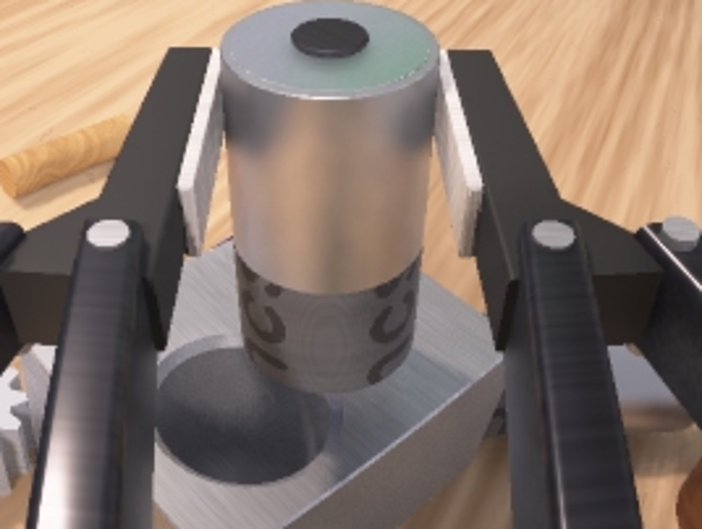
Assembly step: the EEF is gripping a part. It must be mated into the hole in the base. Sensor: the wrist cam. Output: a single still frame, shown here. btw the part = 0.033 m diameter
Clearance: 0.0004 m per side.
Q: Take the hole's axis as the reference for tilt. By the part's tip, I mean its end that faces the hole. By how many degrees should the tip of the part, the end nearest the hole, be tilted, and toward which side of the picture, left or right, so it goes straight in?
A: 7° to the left

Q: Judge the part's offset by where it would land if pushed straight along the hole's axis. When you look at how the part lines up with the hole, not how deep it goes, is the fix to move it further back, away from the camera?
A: No

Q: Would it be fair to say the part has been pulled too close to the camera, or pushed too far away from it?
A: pushed

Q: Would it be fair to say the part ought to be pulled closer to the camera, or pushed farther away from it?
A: pulled

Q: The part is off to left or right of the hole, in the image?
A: Right

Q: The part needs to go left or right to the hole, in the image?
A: Left
